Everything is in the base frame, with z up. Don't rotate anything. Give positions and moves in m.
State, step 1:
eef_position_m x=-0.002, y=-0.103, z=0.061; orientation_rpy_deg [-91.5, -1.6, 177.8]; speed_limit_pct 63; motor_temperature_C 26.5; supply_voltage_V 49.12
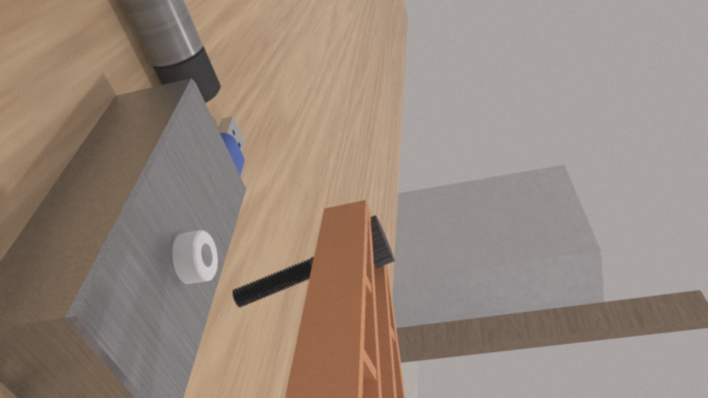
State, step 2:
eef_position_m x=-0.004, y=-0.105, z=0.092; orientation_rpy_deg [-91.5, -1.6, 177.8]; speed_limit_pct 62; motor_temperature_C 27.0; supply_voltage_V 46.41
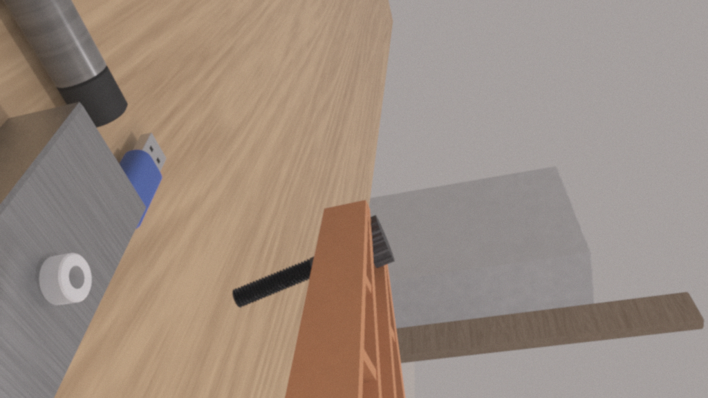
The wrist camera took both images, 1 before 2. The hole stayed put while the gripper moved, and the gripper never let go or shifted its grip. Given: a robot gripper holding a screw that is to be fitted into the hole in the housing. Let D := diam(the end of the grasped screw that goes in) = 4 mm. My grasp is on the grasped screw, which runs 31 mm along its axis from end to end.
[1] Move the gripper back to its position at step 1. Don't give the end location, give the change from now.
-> x=0.002, y=0.002, z=-0.031
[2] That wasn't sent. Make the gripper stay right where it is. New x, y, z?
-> x=-0.004, y=-0.105, z=0.092
